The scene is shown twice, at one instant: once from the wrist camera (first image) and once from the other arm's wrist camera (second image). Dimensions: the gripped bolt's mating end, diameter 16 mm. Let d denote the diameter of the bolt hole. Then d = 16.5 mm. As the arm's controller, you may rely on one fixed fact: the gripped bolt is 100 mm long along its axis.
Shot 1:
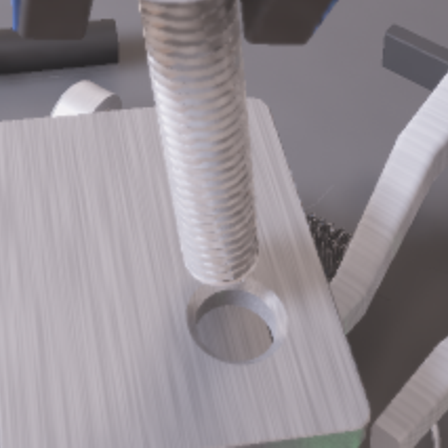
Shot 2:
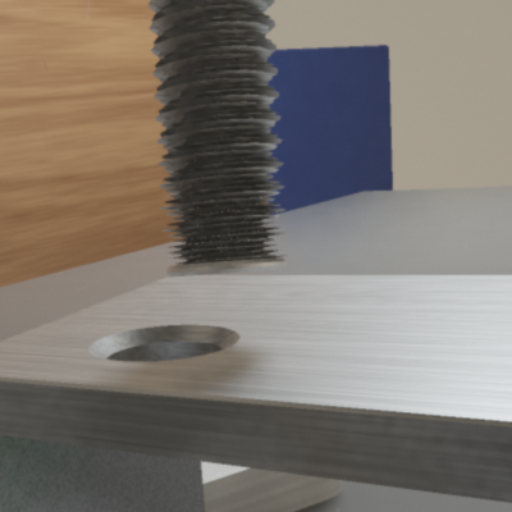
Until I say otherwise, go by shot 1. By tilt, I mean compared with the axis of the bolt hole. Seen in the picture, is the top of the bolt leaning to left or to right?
left
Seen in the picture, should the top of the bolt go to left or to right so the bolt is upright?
right
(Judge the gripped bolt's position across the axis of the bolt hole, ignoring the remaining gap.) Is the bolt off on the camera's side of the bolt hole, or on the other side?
the other side
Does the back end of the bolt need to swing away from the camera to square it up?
Yes
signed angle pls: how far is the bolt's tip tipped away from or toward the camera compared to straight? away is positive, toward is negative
+6°
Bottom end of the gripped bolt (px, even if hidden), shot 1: (221, 253)
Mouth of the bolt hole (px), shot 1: (236, 318)
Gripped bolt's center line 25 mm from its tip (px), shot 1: (211, 182)
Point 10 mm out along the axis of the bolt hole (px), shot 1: (240, 289)
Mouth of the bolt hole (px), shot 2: (163, 341)
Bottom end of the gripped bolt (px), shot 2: (226, 273)
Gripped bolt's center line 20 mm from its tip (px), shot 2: (217, 117)
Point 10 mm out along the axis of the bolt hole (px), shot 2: (157, 269)
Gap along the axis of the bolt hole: 9.2 mm
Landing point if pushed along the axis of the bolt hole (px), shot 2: (230, 341)
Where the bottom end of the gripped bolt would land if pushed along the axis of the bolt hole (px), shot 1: (218, 281)
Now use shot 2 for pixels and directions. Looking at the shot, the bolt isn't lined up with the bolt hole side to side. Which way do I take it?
Left
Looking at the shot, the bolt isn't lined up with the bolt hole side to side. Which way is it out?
Right
